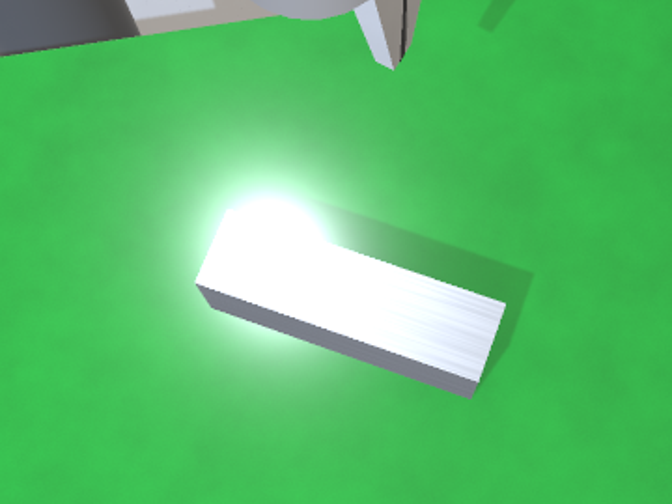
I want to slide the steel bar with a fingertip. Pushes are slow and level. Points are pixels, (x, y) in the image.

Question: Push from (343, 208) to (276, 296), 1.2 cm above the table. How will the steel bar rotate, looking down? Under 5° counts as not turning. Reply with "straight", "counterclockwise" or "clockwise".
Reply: counterclockwise
